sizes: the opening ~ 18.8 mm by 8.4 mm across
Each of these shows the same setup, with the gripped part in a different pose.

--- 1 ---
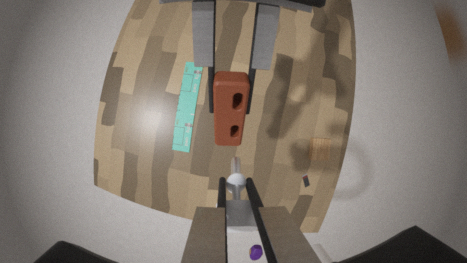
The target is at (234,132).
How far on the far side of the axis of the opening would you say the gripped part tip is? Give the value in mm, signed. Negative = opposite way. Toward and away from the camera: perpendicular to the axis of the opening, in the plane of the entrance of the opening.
0.0

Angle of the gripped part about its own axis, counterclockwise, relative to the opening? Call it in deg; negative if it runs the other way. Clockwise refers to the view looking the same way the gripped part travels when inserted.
0.0

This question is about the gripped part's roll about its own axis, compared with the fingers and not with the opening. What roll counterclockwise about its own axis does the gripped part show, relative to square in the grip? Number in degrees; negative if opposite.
0.0
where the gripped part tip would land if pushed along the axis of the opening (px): (234,132)
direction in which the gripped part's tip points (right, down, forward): [-0.01, -0.75, 0.66]

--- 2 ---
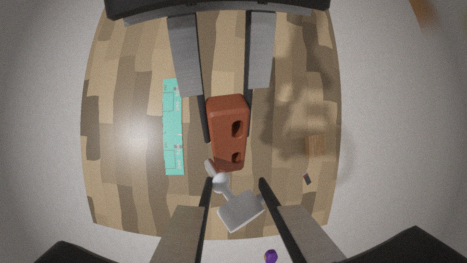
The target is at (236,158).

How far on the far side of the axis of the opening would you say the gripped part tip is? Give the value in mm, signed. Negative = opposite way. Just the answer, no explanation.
-6.1

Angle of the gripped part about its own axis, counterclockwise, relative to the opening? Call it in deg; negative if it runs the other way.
0.0

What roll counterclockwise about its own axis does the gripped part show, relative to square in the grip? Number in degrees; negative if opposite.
1.9
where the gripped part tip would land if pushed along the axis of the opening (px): (207,160)
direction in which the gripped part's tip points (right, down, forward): [-0.55, -0.66, 0.51]

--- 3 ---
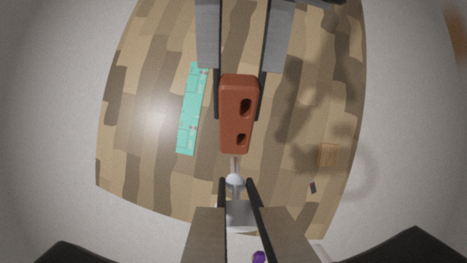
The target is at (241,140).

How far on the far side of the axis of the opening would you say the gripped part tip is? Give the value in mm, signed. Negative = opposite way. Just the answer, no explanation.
6.0

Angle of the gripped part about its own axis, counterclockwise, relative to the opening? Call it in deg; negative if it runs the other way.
9.1

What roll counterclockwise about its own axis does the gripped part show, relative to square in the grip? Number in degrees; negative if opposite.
9.7
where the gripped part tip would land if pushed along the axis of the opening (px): (235,144)
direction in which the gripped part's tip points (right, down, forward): [-0.01, -0.75, 0.66]

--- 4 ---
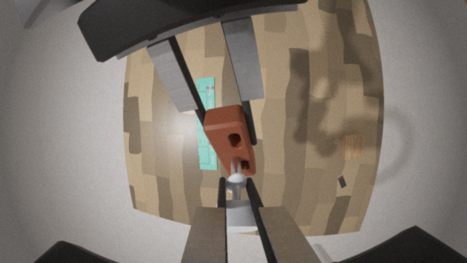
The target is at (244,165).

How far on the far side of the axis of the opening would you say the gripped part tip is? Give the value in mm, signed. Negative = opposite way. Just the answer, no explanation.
-8.3

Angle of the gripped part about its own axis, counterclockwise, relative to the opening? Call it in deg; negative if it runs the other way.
-19.1

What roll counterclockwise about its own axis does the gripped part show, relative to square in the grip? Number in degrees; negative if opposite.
-3.0
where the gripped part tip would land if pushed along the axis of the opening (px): (235,161)
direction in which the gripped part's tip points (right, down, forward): [-0.01, -0.75, 0.66]

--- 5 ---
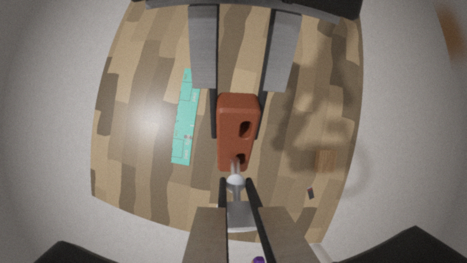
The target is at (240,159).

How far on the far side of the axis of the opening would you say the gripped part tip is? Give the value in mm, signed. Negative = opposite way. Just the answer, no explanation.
-0.7

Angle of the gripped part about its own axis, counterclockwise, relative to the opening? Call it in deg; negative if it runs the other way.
3.2

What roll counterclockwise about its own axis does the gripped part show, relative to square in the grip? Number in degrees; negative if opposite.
3.2
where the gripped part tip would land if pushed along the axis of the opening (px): (234,159)
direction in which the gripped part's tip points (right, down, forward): [-0.04, -0.77, 0.63]

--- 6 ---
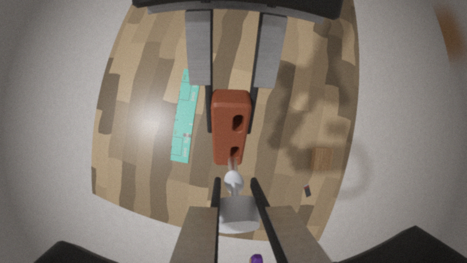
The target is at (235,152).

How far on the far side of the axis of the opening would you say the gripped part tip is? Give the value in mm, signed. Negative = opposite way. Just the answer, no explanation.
-1.9

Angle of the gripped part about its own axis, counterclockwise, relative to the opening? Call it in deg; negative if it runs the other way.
9.0

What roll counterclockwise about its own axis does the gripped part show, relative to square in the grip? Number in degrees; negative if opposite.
9.1
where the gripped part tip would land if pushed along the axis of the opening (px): (232,151)
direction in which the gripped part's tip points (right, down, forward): [-0.06, -0.67, 0.74]

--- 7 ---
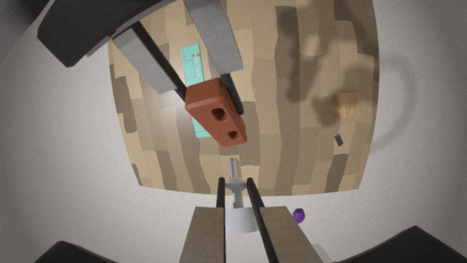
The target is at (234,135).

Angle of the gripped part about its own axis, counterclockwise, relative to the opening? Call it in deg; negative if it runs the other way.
1.4

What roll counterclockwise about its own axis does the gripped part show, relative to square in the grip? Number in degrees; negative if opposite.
20.4
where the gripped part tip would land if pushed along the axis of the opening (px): (231,134)
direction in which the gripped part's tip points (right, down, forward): [-0.09, -0.89, 0.44]

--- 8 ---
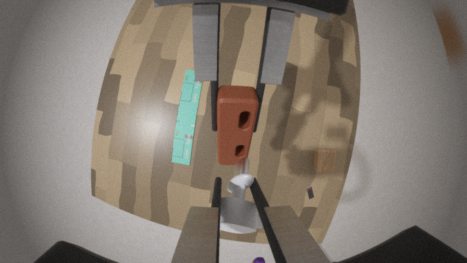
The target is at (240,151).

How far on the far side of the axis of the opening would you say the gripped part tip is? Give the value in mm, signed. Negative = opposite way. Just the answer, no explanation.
1.6

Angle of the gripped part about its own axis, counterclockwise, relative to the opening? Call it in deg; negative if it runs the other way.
-23.4

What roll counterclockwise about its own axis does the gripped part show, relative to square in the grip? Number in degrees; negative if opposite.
-23.4
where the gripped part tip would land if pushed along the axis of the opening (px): (242,152)
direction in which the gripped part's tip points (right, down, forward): [0.15, -0.72, 0.68]
